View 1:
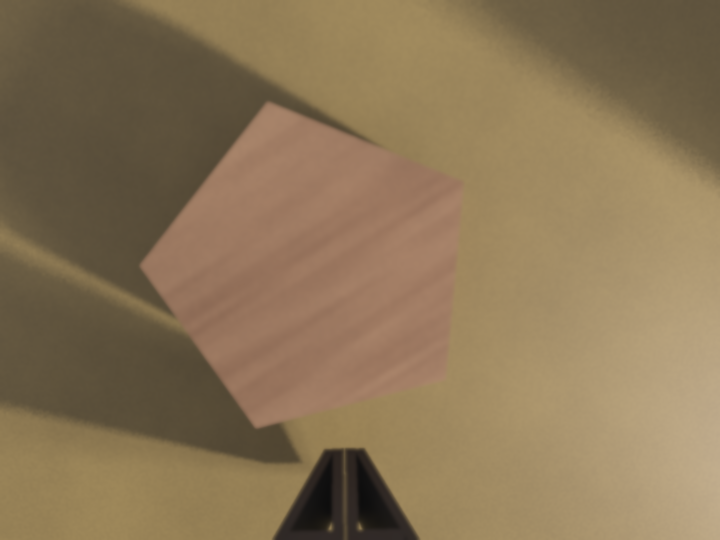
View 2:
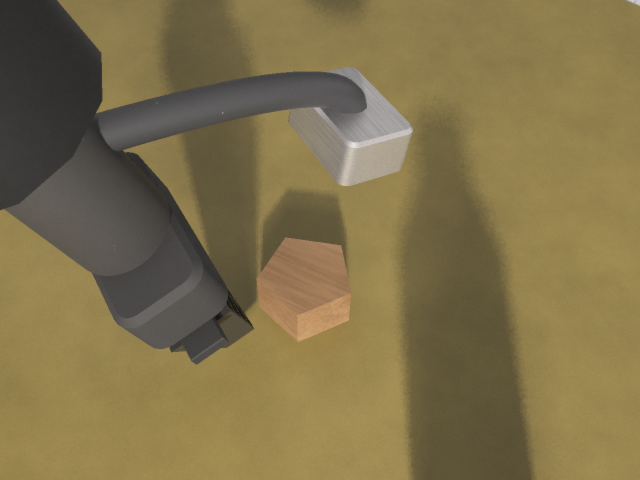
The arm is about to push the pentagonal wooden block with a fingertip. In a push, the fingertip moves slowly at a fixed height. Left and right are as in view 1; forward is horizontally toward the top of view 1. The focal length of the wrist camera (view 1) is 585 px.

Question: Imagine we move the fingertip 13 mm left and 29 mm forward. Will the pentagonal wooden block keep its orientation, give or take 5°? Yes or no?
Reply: No

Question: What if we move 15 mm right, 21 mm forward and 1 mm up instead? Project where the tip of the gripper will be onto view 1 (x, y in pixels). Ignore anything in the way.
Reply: (420, 382)

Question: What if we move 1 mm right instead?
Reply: (348, 480)

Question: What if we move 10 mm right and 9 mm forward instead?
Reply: (394, 439)
